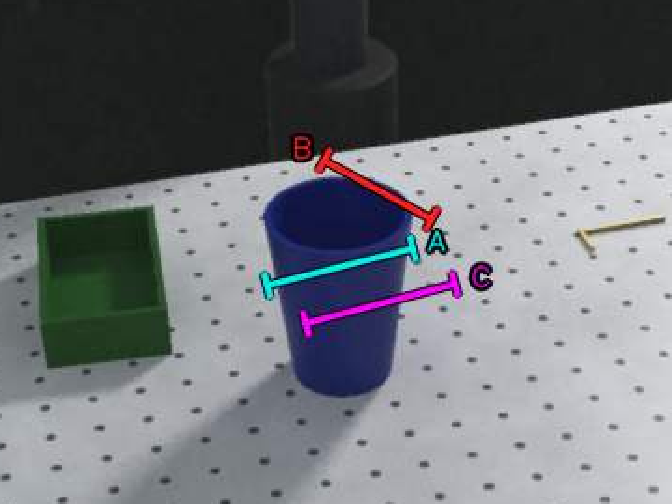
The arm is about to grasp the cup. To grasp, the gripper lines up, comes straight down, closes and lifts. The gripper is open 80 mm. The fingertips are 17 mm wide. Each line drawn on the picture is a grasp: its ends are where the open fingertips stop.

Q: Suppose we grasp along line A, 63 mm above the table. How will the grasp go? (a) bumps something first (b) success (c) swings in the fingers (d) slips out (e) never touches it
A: b
